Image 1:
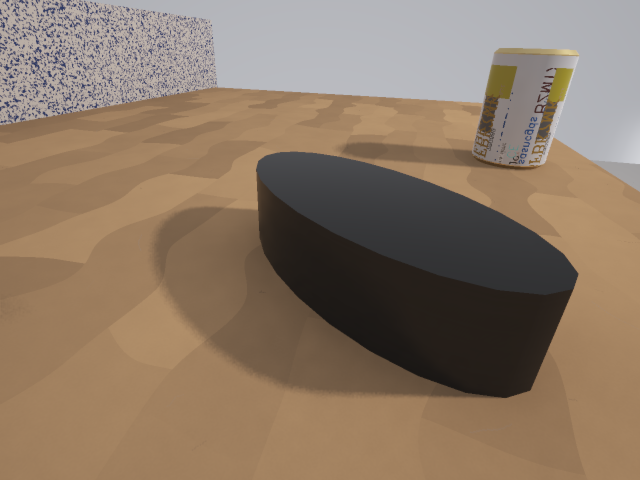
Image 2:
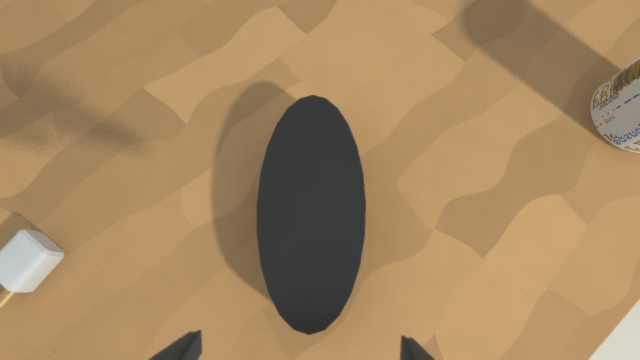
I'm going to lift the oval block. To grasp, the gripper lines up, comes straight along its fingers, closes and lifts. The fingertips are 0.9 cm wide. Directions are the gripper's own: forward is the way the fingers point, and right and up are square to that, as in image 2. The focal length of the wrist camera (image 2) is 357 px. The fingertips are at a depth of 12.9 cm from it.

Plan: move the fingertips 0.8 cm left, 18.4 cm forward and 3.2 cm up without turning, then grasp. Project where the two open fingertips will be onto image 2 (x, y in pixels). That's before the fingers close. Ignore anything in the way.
(268, 180) and (352, 182)

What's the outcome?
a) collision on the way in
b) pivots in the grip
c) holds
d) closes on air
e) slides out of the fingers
a
